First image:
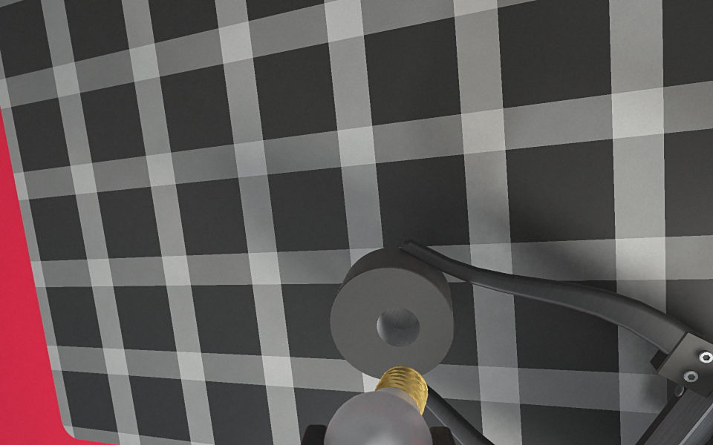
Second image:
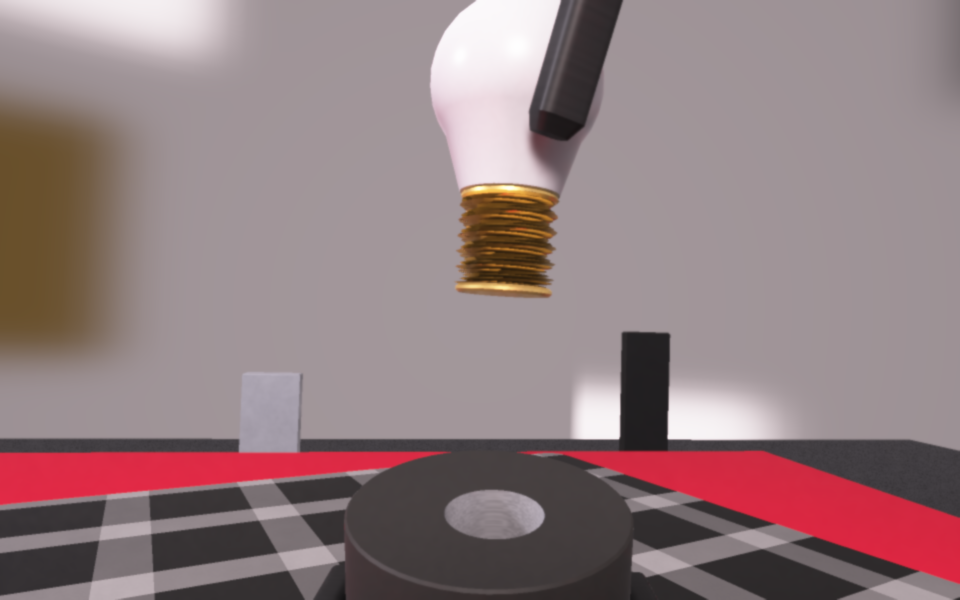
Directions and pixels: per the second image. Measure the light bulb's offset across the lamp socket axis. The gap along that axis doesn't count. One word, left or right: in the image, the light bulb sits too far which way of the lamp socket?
right
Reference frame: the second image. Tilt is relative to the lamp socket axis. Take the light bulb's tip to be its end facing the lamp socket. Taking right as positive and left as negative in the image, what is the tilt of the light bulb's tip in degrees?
-3°
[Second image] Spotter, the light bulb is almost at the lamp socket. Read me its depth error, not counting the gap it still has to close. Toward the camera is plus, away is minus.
+4.1 mm
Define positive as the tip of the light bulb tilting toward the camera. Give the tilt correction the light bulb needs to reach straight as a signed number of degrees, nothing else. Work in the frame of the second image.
-10
